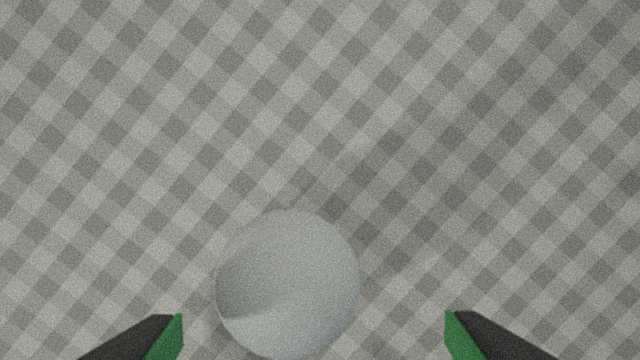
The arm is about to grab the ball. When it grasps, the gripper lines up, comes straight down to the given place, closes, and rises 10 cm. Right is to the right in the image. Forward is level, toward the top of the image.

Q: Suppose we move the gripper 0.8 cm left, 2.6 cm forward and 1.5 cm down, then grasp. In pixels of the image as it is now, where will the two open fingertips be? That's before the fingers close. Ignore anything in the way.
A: (167, 210) and (402, 208)

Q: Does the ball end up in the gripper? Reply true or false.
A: false
